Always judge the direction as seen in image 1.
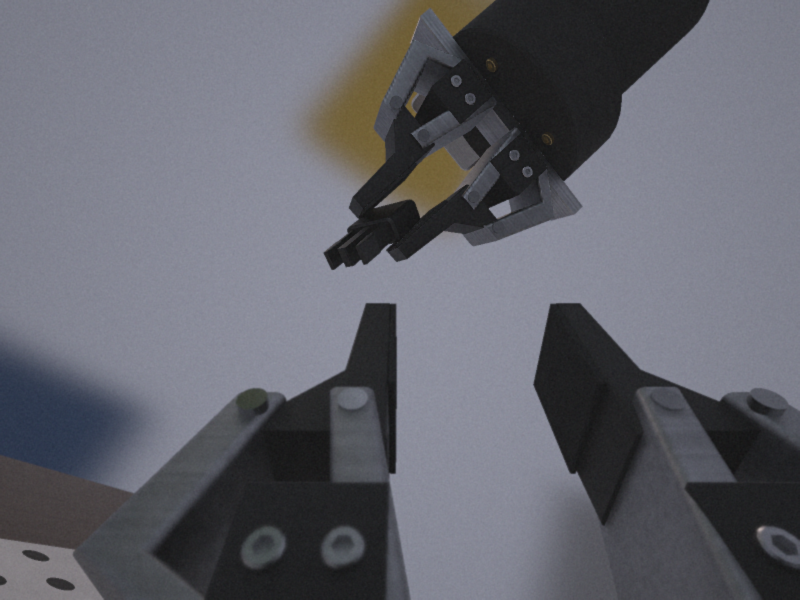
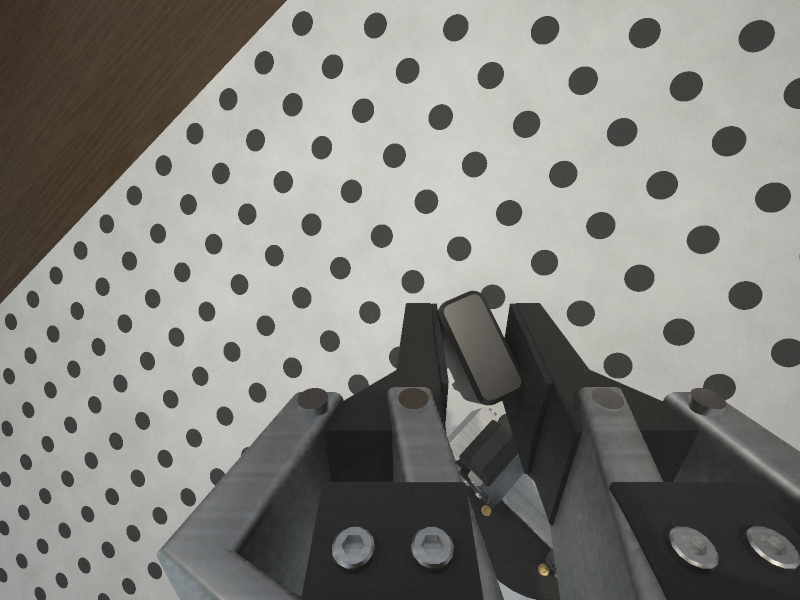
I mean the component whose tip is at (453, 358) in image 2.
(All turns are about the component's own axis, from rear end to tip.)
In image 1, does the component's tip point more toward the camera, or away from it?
toward
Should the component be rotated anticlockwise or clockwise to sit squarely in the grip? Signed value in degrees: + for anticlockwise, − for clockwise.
24
